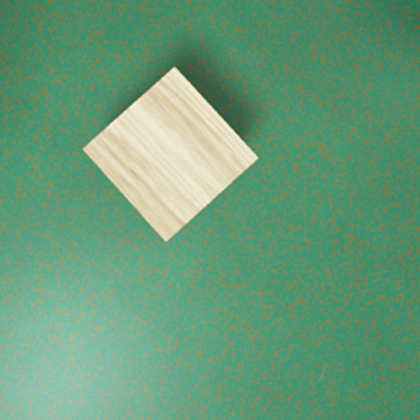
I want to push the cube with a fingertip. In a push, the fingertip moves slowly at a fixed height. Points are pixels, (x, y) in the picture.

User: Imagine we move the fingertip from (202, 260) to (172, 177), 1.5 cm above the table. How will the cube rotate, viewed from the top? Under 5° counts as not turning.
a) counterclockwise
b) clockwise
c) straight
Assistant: c
